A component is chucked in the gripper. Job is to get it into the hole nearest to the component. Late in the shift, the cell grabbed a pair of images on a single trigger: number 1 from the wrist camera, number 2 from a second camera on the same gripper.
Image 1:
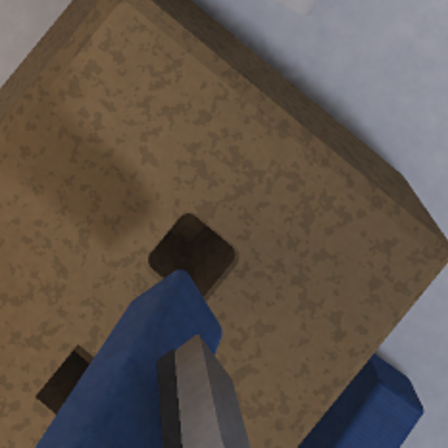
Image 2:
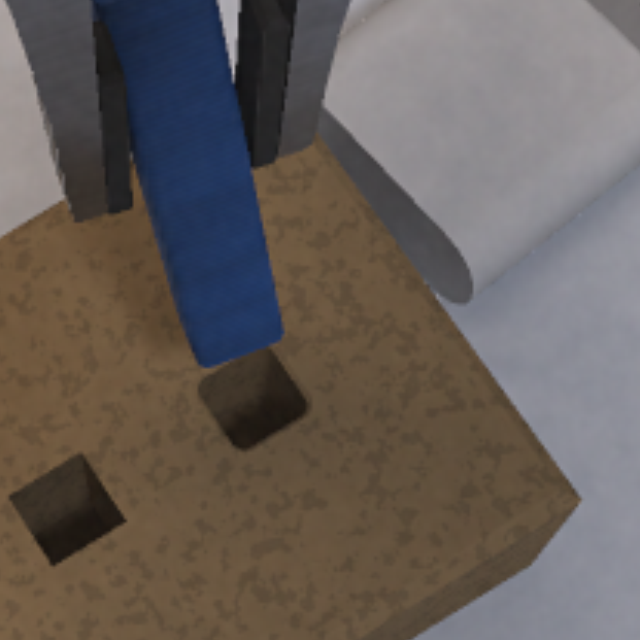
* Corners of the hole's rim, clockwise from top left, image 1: (187, 210), (240, 254), (196, 307), (143, 263)
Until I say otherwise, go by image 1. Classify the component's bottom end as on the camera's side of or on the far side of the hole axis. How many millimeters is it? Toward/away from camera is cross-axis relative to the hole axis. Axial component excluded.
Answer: 0.7 mm to the camera's side
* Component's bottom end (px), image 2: (230, 323)
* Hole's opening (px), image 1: (191, 259)
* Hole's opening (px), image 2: (252, 395)
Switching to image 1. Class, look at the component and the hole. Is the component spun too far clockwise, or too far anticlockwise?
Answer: clockwise
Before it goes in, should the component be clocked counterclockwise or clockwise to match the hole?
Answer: counterclockwise
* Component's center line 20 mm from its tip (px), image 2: (184, 138)
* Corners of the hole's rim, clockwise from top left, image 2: (192, 383), (265, 338), (313, 407), (239, 453)
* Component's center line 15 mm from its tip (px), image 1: (140, 386)
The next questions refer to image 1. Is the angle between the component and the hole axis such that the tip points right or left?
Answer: Right
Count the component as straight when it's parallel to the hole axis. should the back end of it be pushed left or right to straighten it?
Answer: right
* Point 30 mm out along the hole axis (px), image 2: (272, 227)
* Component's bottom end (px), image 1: (175, 319)
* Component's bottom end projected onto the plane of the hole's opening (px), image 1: (168, 255)
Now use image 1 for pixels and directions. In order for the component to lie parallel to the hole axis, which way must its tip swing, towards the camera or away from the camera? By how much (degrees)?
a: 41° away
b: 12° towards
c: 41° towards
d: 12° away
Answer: b
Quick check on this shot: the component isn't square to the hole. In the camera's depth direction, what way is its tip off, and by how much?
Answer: Away from the camera, 12°
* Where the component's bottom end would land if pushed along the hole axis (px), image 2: (225, 383)
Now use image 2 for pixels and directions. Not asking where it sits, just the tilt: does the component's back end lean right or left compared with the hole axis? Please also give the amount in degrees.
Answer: 12° left
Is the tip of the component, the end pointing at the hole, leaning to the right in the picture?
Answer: Yes
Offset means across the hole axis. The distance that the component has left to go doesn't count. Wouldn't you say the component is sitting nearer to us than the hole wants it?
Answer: No
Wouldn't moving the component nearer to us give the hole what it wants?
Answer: Yes
